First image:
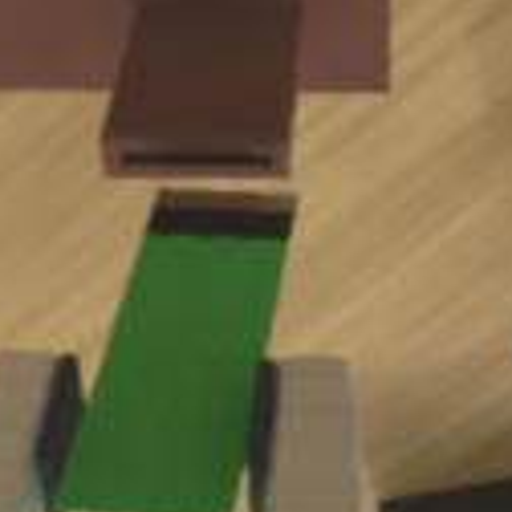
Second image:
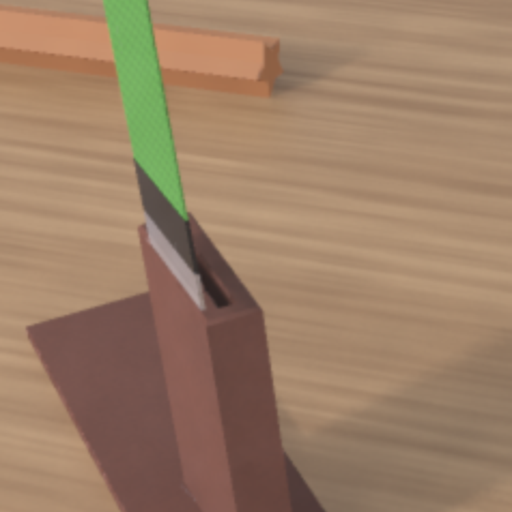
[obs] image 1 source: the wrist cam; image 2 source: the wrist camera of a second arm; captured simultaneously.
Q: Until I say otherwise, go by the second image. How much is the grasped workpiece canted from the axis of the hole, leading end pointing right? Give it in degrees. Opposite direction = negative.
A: 1
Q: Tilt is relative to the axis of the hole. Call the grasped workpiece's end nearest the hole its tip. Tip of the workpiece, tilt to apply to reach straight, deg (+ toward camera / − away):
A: -4°
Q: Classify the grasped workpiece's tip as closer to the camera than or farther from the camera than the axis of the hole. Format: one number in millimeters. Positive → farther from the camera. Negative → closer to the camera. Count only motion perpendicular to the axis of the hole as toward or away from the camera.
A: -5.0
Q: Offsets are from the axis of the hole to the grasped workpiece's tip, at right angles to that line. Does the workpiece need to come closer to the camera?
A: No.
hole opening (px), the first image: (194, 159)
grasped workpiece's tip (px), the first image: (228, 192)
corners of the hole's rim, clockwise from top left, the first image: (119, 153), (269, 154), (269, 165), (120, 164)
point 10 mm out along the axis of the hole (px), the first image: (185, 204)
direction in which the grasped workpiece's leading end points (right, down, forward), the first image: [0.09, -0.49, 0.86]
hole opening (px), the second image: (197, 263)
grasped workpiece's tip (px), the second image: (176, 274)
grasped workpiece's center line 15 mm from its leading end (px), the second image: (151, 142)
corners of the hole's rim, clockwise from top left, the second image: (163, 227), (176, 223), (233, 302), (219, 306)
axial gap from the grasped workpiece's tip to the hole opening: 2.0 mm
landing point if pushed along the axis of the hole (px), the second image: (179, 291)
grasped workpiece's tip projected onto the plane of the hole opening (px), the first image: (230, 183)
